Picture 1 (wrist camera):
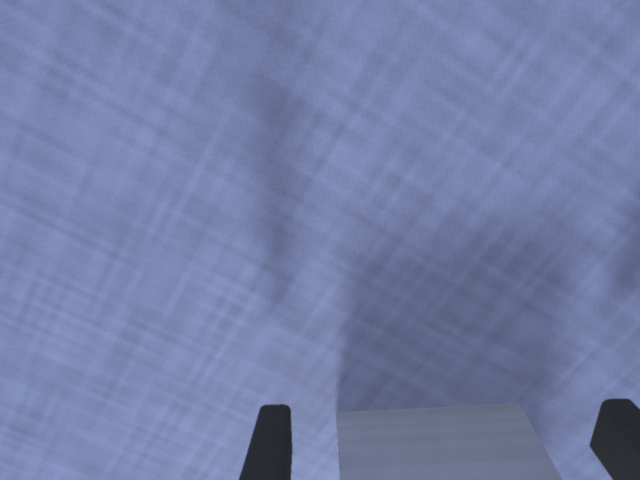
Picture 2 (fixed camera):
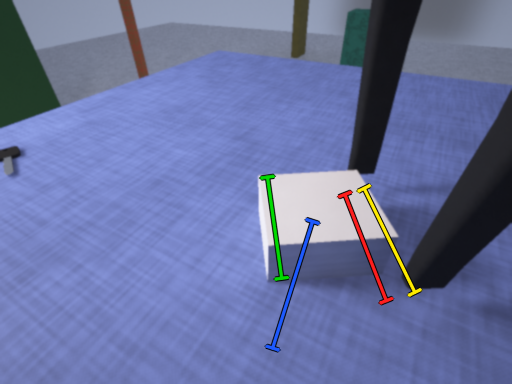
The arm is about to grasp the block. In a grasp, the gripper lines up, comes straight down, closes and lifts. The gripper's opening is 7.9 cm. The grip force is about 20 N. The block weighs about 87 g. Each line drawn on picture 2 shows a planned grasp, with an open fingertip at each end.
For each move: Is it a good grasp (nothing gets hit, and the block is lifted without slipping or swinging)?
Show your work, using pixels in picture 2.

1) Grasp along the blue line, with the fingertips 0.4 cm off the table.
Open fingertips: (272, 348) and (312, 221)
Way in: a finger hits the block at (302, 186).
Answer: No.
